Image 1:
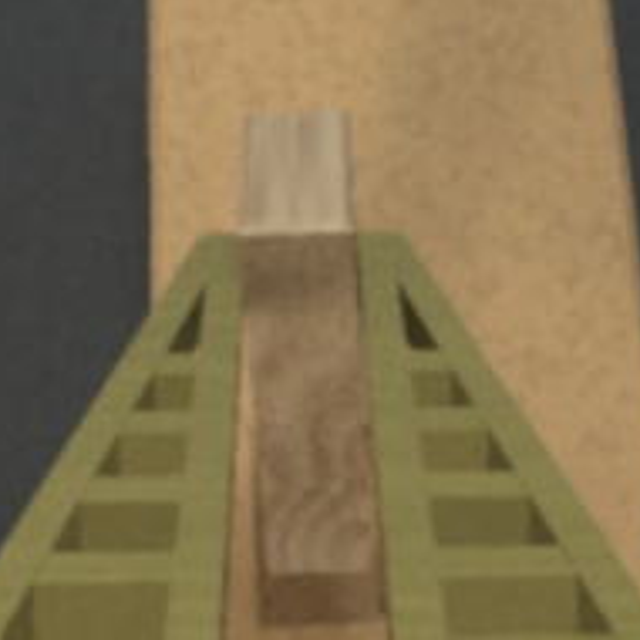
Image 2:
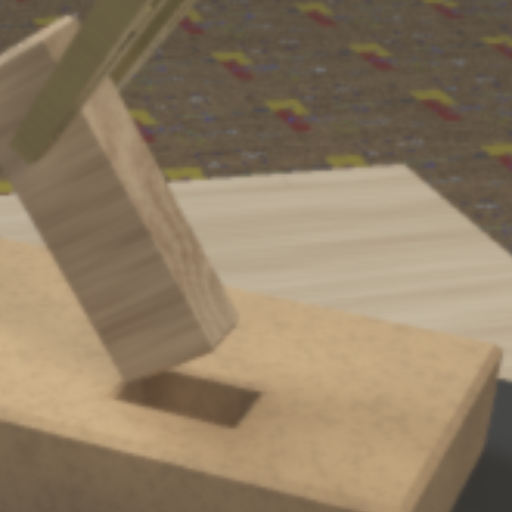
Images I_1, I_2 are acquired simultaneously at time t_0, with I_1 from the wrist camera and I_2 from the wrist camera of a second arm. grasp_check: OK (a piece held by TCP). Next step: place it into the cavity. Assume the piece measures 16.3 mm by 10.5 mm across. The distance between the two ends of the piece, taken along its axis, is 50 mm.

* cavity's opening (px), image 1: (319, 522)
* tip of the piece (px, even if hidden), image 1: (319, 510)
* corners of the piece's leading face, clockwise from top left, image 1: (279, 456), (358, 453), (361, 569), (277, 571)
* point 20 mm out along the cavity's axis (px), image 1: (320, 514)
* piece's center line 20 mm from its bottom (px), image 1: (310, 383)
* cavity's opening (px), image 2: (188, 391)
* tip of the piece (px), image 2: (184, 354)
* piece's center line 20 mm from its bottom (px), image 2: (118, 236)
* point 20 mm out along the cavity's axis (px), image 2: (197, 267)
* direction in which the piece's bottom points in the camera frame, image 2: [0.50, 0.81, 0.30]
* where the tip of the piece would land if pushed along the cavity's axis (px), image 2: (181, 390)
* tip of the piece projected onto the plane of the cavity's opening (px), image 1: (318, 513)
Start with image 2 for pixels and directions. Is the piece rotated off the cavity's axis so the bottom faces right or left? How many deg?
32.9° right
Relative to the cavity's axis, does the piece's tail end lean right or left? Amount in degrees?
32.9° left
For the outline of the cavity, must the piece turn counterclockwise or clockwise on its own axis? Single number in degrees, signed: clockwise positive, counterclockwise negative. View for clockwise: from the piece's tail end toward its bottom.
-1.8
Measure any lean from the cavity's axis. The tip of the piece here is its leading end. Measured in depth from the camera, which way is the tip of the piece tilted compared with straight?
Toward the camera
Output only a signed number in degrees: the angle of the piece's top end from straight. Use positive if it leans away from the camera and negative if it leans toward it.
11.6
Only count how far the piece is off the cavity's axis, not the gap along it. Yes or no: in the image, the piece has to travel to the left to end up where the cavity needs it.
No
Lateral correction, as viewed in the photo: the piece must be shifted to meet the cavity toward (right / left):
Right
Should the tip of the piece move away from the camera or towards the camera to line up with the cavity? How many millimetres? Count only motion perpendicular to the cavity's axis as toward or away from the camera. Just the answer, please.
0 mm
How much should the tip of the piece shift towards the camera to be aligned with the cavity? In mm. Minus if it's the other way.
0
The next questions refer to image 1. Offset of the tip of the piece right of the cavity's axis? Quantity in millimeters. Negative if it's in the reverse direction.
0
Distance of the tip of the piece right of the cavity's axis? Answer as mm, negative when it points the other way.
0
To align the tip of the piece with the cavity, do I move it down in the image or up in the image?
down
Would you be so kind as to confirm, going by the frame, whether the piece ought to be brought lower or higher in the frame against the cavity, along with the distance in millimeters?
Lower, 1 mm
